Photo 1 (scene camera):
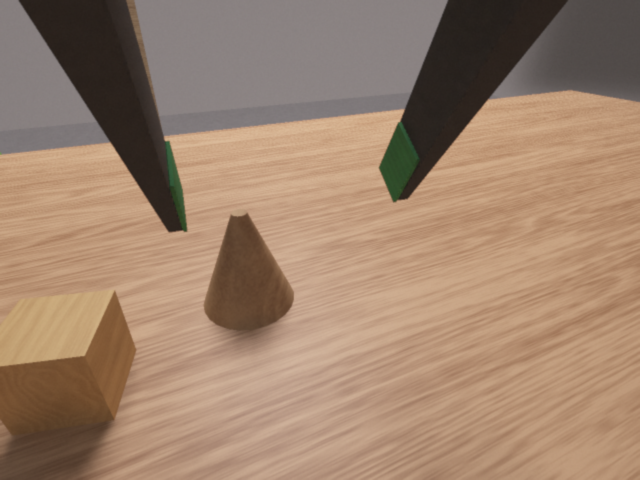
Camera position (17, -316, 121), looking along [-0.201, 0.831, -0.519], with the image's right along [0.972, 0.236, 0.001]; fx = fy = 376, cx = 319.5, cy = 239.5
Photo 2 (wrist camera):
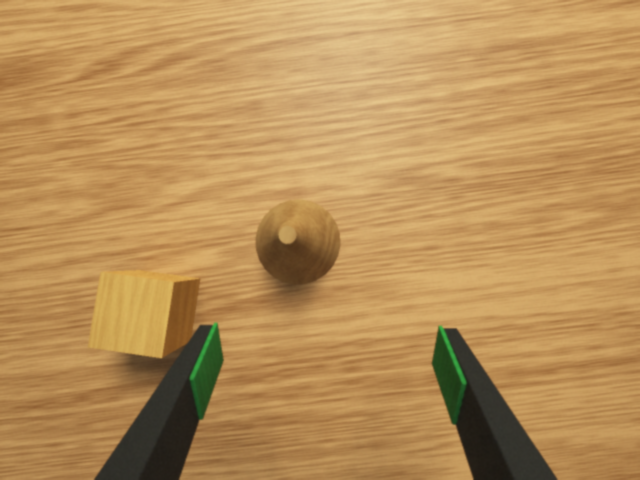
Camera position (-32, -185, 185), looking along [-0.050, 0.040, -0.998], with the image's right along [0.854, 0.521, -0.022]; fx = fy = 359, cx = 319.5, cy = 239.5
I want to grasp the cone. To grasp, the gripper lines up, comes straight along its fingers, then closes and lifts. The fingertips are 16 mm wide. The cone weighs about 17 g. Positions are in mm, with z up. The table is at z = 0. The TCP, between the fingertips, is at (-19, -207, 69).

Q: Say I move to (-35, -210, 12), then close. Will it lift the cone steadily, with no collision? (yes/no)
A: no
